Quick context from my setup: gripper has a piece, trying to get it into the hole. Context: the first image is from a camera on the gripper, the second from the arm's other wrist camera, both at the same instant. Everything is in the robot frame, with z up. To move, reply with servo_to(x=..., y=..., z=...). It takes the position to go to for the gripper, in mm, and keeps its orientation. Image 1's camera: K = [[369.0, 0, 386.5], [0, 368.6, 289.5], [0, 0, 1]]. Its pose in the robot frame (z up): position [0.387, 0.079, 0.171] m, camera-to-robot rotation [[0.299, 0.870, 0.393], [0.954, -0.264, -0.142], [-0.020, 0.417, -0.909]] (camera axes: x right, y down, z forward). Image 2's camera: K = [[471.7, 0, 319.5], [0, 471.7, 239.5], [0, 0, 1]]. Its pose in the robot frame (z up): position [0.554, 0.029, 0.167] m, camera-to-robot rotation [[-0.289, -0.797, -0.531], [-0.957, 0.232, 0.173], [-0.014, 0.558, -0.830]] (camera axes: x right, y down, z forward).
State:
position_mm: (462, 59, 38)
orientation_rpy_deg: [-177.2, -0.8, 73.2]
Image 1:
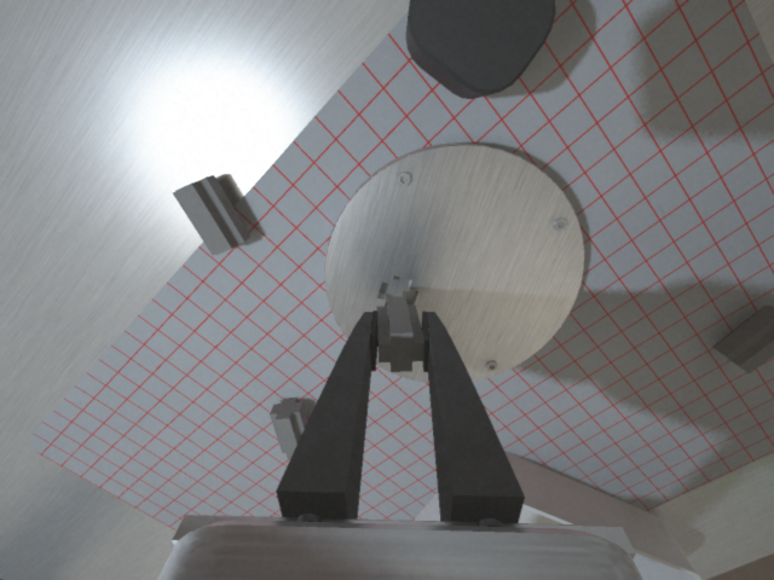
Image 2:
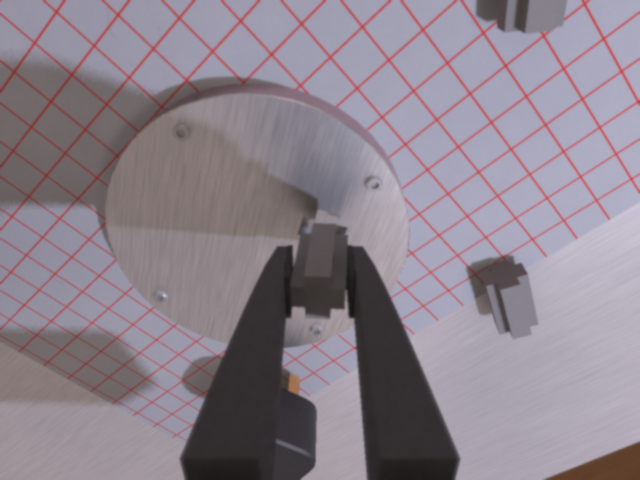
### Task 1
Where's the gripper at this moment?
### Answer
(462, 59, 38)
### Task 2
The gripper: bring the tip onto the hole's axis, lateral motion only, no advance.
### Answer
servo_to(x=459, y=61, z=38)
